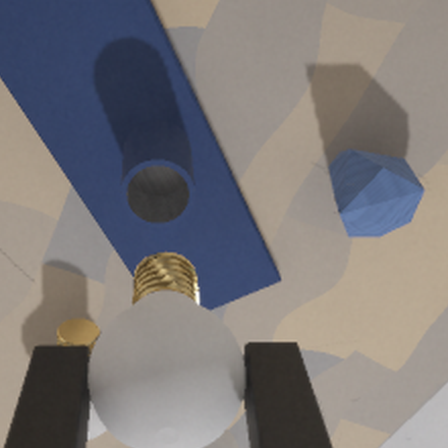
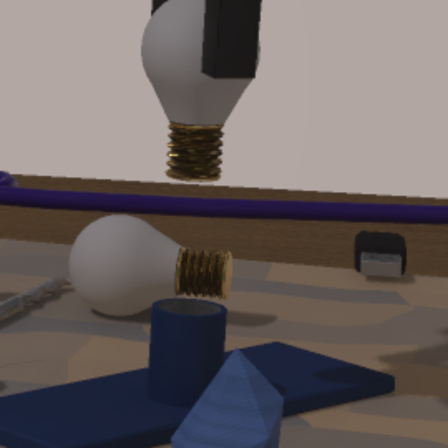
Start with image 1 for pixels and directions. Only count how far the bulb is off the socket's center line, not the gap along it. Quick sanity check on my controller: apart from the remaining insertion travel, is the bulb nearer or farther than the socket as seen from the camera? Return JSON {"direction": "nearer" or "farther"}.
{"direction": "farther"}

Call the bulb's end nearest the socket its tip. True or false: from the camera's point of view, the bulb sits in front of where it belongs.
False

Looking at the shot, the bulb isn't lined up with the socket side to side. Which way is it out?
Right

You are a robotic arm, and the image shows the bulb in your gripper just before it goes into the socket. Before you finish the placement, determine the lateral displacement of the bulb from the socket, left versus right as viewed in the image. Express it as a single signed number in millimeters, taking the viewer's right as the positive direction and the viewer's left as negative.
+1.3 mm
